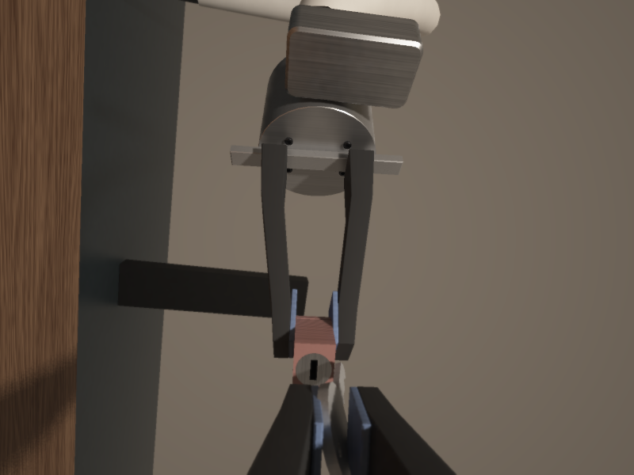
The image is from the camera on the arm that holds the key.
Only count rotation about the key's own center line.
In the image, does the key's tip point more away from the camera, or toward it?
away

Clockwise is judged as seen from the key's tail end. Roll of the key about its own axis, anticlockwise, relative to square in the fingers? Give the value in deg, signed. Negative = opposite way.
19

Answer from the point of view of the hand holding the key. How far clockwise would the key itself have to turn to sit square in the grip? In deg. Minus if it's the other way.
19
